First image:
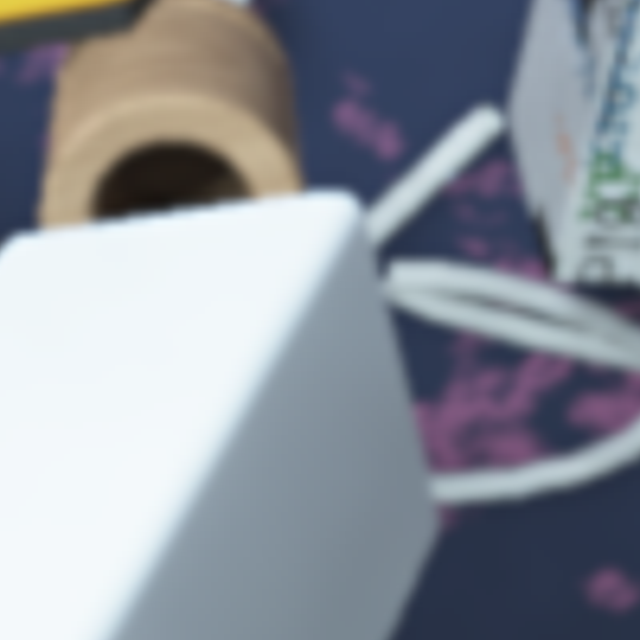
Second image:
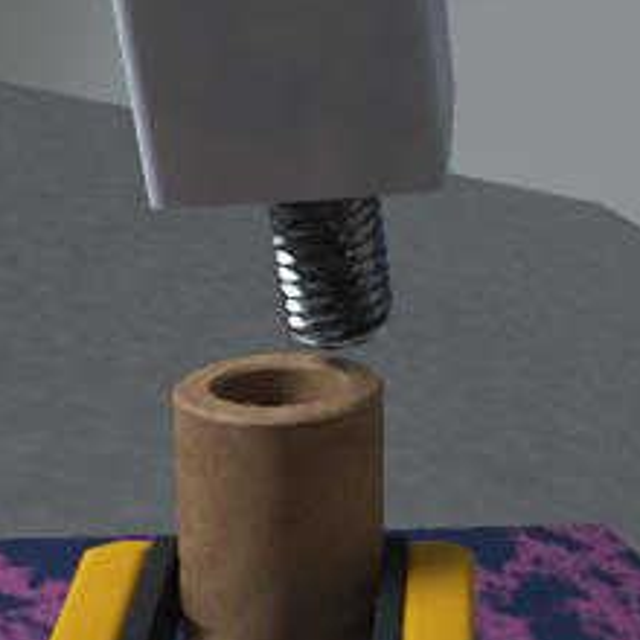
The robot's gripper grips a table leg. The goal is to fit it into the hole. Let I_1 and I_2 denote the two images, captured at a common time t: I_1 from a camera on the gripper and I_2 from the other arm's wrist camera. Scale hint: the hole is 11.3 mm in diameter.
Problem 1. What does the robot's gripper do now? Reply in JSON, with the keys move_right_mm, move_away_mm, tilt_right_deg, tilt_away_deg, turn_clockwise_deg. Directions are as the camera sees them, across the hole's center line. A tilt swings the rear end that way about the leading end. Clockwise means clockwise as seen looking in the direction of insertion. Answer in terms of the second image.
{"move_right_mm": -5.5, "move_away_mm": -6.2, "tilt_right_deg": 7, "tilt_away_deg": 15, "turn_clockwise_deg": 0}
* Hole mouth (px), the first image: (174, 219)
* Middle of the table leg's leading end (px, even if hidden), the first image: (291, 274)
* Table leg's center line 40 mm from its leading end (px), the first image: (112, 567)
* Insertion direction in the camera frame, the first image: [-0.01, -0.40, 0.92]
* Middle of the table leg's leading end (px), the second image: (341, 322)
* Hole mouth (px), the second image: (279, 383)
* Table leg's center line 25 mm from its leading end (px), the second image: (304, 64)
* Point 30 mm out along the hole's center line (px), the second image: (271, 33)
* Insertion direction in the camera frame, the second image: [-0.01, 0.98, 0.17]
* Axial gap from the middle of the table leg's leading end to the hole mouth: 3 mm
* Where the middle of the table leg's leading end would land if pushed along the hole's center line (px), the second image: (341, 359)
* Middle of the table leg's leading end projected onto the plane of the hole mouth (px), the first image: (289, 253)

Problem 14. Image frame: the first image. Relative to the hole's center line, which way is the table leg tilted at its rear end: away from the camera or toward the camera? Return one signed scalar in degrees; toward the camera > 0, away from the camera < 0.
1

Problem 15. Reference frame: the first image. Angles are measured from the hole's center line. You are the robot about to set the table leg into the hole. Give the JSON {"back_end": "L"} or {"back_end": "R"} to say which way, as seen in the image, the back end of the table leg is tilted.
{"back_end": "L"}

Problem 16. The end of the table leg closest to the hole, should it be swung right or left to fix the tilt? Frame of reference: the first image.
It should be swung left.
